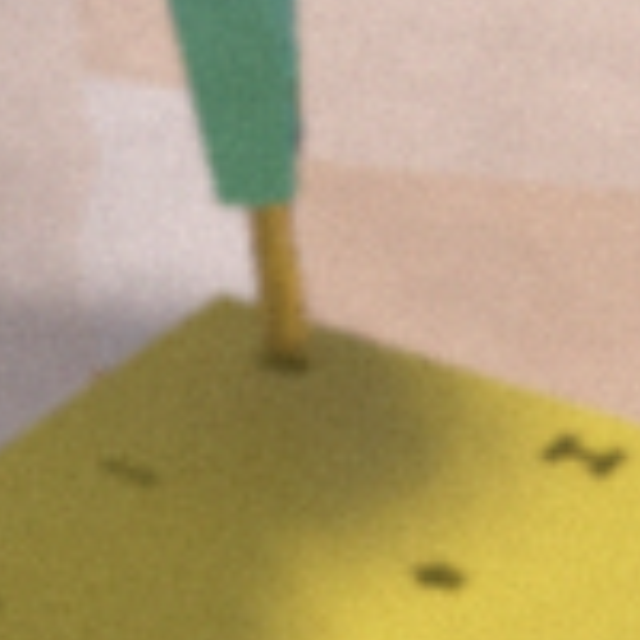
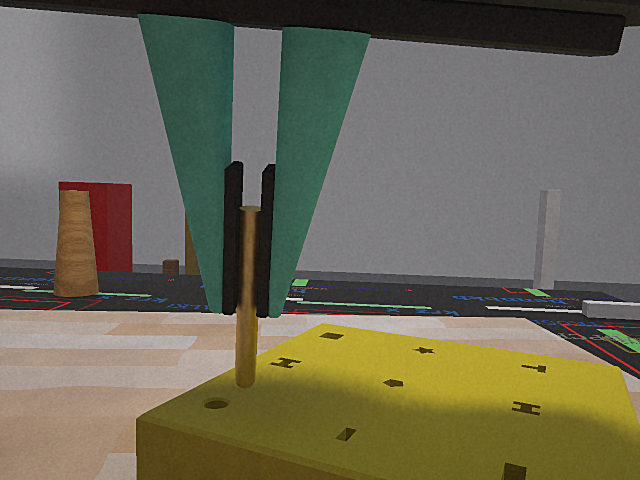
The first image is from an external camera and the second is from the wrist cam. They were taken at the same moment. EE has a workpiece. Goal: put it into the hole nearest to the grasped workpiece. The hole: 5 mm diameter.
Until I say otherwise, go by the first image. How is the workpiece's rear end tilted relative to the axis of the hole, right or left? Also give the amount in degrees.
13° left
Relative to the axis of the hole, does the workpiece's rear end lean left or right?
Left
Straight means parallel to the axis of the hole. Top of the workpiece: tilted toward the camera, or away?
Toward
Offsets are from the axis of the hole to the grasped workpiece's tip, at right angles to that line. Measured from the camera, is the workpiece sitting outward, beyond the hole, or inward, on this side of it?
Inward
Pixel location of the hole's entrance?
[283, 359]
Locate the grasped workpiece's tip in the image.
[288, 351]
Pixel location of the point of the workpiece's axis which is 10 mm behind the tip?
[275, 254]
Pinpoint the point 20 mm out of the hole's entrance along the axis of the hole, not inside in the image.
[306, 162]
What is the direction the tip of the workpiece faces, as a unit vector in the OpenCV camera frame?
[0.19, 0.90, 0.38]
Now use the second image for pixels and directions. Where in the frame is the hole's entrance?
[216, 402]
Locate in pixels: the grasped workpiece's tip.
[244, 386]
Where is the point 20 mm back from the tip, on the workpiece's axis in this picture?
[248, 299]
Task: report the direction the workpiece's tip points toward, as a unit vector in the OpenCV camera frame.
[-0.08, 0.94, 0.32]
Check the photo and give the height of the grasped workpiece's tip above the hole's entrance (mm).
4
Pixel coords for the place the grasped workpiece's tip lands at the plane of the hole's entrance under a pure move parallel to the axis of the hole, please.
[244, 403]
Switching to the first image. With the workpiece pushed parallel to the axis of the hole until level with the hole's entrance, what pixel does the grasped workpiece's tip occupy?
[284, 387]
